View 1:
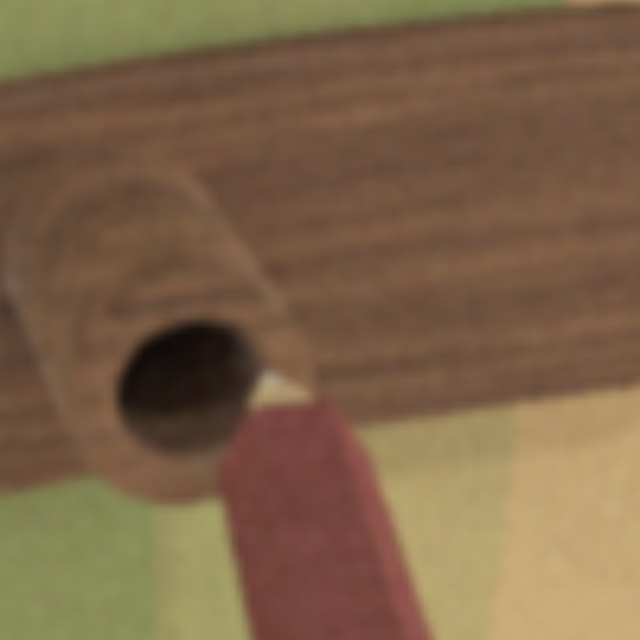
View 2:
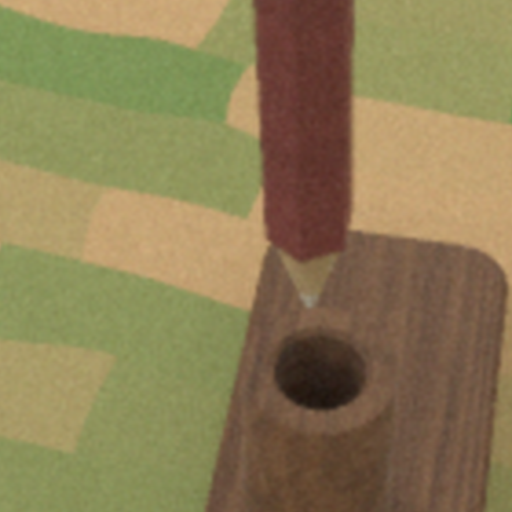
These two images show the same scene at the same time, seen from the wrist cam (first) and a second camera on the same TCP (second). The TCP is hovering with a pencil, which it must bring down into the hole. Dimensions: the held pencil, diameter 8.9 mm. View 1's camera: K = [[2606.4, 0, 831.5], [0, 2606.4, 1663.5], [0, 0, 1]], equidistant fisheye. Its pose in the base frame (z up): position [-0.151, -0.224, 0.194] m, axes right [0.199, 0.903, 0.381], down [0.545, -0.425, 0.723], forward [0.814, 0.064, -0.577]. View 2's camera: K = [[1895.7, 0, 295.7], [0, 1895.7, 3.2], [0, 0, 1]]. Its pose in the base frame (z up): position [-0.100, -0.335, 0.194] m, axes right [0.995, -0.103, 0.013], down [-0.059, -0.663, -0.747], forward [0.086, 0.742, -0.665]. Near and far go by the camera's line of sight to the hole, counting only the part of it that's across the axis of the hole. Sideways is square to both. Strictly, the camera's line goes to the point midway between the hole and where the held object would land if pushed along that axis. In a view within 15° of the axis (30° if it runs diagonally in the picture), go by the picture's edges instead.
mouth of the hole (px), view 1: [190, 392]
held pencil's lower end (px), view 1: [270, 380]
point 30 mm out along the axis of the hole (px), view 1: [296, 583]
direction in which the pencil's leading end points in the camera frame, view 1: [-0.27, -0.74, 0.61]
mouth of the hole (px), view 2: [320, 368]
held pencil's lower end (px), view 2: [310, 303]
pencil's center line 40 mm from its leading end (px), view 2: [305, 48]
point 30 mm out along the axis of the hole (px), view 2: [328, 164]
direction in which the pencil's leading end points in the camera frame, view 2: [0.02, 0.66, 0.75]
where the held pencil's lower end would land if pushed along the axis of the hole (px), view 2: [309, 333]
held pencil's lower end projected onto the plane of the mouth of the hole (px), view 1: [254, 355]
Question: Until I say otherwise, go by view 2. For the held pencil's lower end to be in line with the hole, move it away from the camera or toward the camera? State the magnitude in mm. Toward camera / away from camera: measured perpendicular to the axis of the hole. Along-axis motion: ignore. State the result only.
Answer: toward, 4.4 mm
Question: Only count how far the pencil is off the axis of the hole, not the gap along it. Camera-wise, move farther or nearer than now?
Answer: Nearer
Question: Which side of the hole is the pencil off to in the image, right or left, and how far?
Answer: Left, 1.3 mm
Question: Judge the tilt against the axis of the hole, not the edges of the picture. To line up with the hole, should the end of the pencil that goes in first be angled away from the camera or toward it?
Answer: toward
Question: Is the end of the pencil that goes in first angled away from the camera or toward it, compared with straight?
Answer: away
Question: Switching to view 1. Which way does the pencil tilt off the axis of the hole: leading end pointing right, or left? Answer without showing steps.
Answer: right
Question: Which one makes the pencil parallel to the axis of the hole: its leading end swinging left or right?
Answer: left
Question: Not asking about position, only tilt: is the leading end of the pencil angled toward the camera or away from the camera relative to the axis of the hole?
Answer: away
